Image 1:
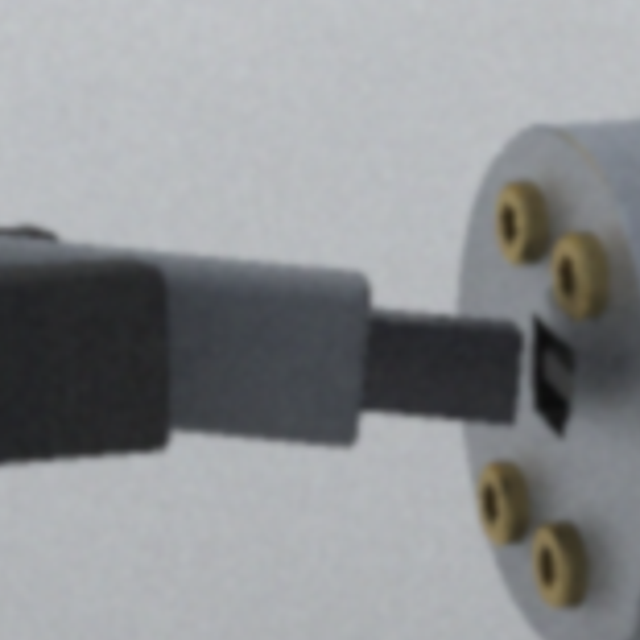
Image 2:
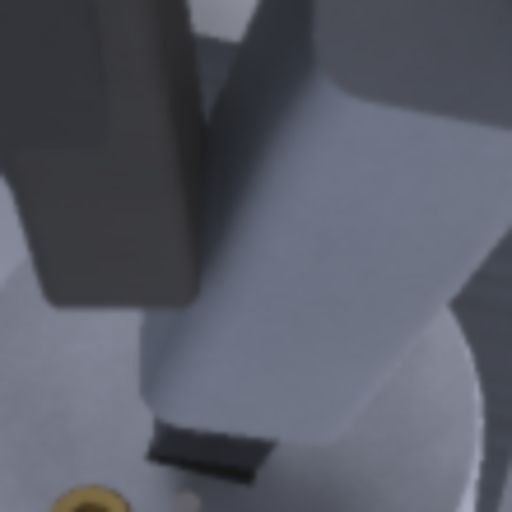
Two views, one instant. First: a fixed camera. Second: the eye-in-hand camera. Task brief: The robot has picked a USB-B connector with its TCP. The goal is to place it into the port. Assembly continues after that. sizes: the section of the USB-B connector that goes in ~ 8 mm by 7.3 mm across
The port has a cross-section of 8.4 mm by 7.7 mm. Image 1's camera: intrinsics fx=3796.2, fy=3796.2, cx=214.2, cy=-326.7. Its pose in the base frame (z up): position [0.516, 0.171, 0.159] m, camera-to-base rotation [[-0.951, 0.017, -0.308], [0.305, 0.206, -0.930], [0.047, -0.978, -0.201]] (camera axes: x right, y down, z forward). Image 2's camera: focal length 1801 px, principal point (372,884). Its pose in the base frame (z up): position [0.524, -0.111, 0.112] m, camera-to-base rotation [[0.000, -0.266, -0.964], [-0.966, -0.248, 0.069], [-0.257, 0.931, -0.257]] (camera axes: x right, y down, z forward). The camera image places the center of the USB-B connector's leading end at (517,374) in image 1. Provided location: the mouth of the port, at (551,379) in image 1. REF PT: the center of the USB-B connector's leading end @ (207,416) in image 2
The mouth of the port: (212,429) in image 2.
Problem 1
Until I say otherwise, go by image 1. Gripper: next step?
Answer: Swing the USB-B connector's back end 10.1 degrees toward the bottom of the picture and 16.8 degrees nearer to the camera, pivoting on its tip. Roll it 14.9 degrees clockwise, as seen from its back end. Move the USB-B connector 0.6 mm toward the bottom of the picture. Then push it straight in.
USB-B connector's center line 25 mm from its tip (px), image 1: (193,342)
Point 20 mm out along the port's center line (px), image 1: (306,399)
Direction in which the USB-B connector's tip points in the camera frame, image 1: [1.00, 0.10, -0.01]
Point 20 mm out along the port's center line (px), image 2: (186,271)
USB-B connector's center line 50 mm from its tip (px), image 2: (438,28)
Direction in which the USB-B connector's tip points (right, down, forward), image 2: [-0.31, 0.13, 0.94]
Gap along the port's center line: 2.9 mm
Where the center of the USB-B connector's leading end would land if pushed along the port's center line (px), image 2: (210,436)
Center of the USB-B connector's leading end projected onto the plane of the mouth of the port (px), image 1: (551,371)
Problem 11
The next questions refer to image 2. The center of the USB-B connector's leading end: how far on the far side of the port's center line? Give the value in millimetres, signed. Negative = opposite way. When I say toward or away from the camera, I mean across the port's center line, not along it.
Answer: -0.6
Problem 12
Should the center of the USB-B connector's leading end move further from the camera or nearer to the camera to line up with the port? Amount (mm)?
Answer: Further, 0.6 mm
